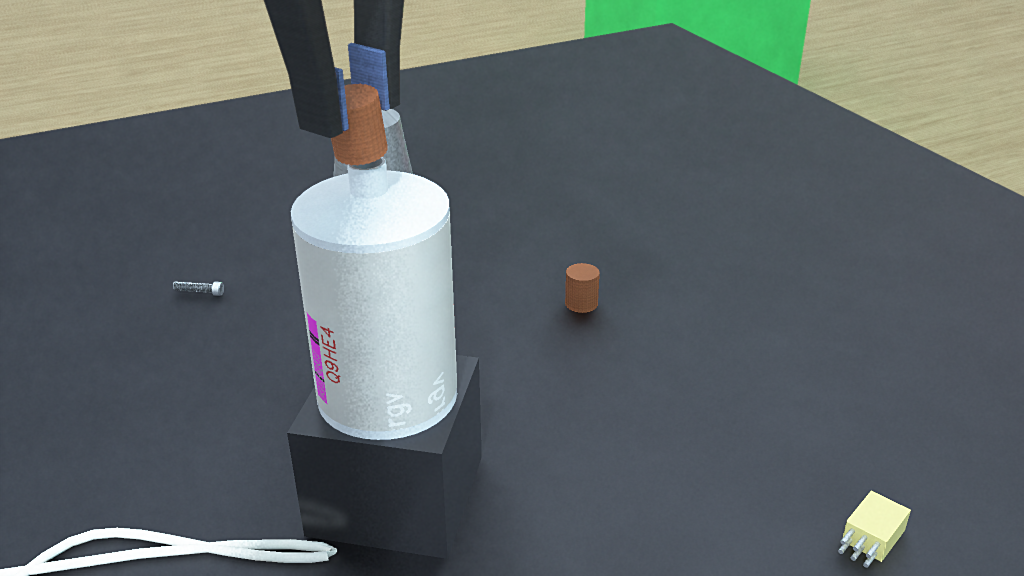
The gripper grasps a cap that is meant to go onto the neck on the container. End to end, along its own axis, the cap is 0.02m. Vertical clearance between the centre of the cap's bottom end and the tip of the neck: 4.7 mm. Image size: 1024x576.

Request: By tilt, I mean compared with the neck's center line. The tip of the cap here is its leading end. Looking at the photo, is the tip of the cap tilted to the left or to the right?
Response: To the right.
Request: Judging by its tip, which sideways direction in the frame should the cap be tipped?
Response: Left
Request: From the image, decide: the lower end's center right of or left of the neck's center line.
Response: left
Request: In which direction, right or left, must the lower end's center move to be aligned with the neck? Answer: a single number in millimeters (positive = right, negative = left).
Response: 1.4
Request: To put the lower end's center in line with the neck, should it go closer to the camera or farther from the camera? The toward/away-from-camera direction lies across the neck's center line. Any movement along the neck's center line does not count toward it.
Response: farther
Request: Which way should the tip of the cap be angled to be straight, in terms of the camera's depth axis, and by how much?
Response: Toward the camera, 5°
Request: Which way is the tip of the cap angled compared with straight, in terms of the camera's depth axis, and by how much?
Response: Away from the camera, 5°
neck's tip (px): [366, 161]
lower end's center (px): [361, 151]
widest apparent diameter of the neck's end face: 39 px
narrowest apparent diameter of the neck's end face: 16 px
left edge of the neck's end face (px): [347, 163]
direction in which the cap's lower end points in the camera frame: [0.08, 0.78, 0.62]
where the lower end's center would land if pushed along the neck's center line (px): [362, 164]
